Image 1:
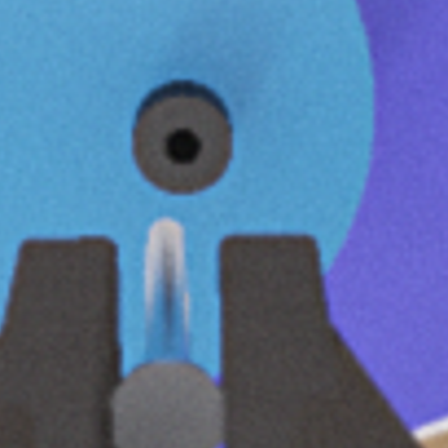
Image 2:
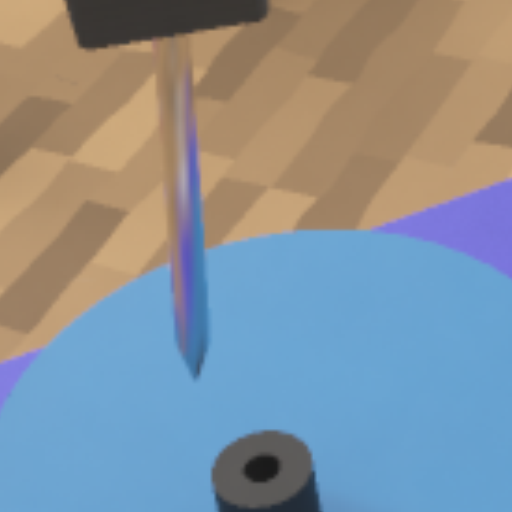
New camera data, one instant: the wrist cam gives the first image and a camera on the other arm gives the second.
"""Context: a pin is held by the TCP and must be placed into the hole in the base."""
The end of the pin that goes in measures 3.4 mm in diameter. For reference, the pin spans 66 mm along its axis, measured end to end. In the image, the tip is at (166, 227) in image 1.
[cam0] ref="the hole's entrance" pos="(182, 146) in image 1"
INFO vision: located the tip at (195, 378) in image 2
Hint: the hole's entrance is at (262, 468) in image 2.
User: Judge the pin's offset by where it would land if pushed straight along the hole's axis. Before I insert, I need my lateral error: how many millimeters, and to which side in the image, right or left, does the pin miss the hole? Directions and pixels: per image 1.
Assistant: 2 mm, left
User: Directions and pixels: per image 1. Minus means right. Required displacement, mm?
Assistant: -2 mm
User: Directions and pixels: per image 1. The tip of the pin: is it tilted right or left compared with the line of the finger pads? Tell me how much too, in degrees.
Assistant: 1° left
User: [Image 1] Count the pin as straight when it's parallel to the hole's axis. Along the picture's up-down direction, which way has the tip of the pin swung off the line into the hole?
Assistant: Downward
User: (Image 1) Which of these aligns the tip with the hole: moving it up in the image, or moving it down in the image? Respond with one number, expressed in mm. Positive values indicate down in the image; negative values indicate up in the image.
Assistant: -5
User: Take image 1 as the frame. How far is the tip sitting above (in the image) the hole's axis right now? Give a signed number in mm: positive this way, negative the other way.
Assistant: -5
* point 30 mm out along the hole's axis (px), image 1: (183, 230)
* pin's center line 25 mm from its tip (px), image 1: (166, 283)
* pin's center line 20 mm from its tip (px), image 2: (184, 223)
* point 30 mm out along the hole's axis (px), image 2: (219, 243)
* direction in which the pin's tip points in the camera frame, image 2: [-0.03, 0.85, 0.52]
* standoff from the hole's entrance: 12 mm
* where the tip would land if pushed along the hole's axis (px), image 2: (212, 462)
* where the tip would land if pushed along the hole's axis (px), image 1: (167, 195)
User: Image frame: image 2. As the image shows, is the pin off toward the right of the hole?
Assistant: No
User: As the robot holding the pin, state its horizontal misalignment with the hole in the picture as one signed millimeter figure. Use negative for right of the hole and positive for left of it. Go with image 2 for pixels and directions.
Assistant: +5 mm
